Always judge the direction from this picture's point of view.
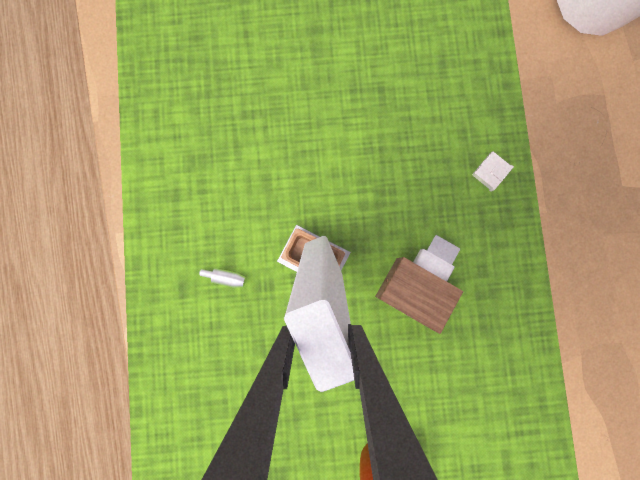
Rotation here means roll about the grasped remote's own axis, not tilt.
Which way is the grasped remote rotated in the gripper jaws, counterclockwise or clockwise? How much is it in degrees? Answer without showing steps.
21° counterclockwise
